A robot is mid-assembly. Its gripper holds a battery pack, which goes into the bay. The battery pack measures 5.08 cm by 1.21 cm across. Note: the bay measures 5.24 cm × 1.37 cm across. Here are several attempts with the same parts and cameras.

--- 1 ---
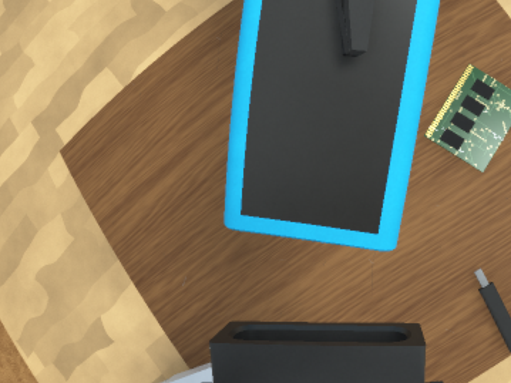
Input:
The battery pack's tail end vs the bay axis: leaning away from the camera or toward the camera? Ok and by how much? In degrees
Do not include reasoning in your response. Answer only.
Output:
15° toward

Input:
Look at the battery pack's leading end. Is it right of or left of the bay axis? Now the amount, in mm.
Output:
2.0 mm left

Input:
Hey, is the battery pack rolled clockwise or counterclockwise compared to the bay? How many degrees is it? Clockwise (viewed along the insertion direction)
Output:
1° counterclockwise
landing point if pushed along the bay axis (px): [311, 330]

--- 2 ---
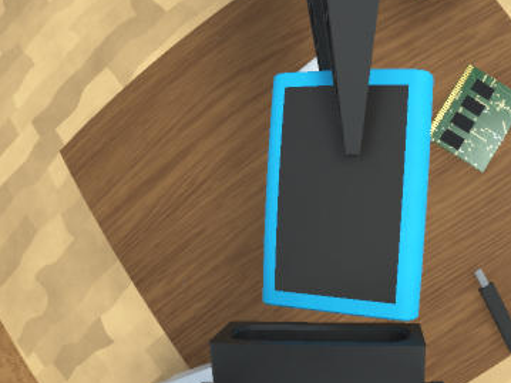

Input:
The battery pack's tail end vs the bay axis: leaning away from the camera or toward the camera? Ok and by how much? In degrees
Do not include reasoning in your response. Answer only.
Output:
2° away

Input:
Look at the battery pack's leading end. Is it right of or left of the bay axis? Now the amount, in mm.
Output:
6.0 mm right

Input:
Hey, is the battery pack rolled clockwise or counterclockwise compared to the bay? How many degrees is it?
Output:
13° clockwise
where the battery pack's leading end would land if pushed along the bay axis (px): [338, 323]

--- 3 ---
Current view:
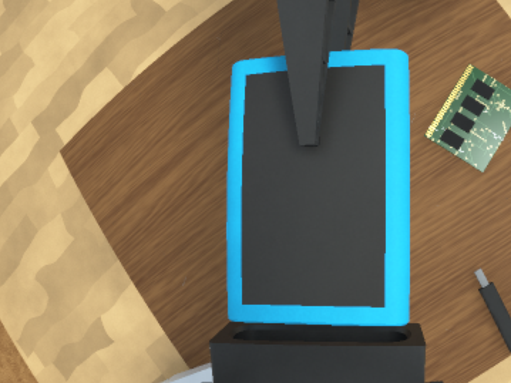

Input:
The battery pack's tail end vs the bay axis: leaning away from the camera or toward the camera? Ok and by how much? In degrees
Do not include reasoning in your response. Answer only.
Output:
7° away

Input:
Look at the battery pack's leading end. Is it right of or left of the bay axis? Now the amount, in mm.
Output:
0.6 mm left

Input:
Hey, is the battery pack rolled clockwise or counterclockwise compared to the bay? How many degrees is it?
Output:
5° clockwise
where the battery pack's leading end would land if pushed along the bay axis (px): [317, 342]

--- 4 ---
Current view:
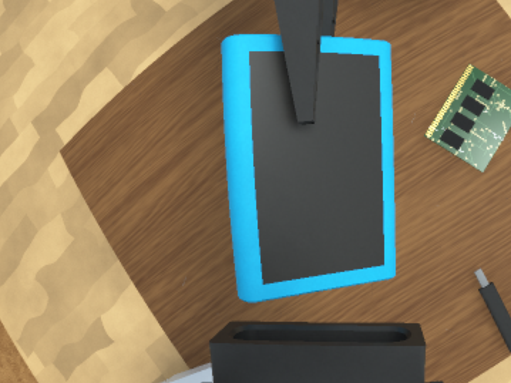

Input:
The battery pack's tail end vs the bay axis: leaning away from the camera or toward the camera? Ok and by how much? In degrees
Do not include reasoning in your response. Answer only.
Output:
5° toward

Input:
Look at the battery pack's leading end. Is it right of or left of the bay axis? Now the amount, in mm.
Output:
0.8 mm right

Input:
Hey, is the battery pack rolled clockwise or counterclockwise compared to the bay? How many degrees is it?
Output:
28° counterclockwise
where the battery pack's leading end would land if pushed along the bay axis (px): [320, 325]
